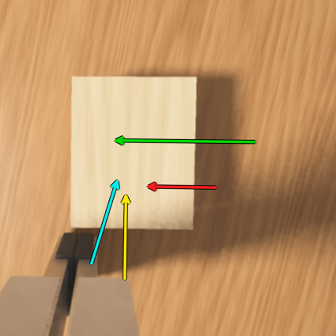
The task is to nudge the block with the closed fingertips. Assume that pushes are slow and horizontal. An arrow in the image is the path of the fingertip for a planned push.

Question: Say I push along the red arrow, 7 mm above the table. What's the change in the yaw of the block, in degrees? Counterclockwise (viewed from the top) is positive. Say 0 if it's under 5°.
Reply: -13
